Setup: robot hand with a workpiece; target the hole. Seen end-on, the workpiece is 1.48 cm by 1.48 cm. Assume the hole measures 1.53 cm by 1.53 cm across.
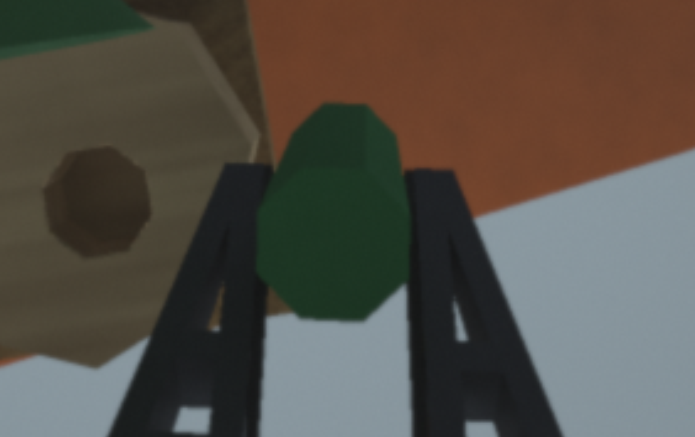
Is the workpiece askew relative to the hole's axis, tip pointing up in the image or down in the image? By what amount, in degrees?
Up, 3.0°

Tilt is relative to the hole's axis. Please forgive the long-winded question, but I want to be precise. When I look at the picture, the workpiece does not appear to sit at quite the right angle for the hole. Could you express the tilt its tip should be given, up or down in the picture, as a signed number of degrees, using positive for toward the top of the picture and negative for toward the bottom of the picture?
-3.0°

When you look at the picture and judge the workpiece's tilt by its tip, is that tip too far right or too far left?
The tip is too far right.

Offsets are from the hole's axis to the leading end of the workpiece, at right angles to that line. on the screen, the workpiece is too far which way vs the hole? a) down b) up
b

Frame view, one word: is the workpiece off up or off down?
up
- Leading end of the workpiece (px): (343, 155)
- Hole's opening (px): (96, 201)
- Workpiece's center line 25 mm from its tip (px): (339, 187)
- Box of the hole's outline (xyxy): [43, 146, 150, 256]
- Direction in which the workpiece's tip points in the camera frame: [0.11, 0.02, 0.99]
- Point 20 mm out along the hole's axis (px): (67, 223)

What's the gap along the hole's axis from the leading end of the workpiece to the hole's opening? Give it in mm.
Unclear from nearly end-on: roughly 0 to 6 mm. A look from the side would settle it.
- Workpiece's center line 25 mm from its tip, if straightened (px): (346, 176)
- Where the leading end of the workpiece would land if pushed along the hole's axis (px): (343, 154)
